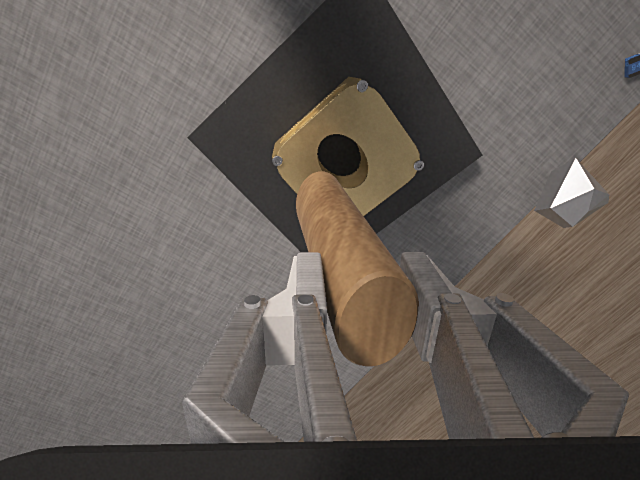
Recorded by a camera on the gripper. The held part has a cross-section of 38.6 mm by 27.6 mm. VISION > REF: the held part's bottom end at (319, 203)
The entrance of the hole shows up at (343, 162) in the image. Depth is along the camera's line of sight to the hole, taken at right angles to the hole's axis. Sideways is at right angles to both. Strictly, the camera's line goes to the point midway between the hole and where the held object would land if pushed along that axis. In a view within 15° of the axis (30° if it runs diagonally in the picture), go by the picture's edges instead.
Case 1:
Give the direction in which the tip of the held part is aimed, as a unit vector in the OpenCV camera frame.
[-0.15, -0.45, 0.88]
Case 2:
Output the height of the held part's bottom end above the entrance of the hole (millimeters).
33.0 mm
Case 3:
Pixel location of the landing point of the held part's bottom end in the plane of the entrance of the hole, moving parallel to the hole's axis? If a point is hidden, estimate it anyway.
(316, 186)
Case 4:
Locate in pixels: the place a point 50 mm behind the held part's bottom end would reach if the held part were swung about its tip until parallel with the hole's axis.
(327, 242)
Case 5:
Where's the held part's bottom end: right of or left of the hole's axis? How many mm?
Left, 21.6 mm
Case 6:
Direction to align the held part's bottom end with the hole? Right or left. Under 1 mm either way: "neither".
Right
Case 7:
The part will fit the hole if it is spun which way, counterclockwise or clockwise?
counterclockwise
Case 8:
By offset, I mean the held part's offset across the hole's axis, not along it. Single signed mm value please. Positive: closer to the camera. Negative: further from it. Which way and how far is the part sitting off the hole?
-8.7
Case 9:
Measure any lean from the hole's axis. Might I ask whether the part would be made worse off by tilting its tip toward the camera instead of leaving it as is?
Yes
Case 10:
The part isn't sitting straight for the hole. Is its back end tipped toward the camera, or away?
Away
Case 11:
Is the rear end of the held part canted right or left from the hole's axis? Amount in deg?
Right, 5 deg
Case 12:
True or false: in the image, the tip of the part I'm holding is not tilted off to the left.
False
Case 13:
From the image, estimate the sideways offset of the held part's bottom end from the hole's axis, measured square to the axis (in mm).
23.3 mm
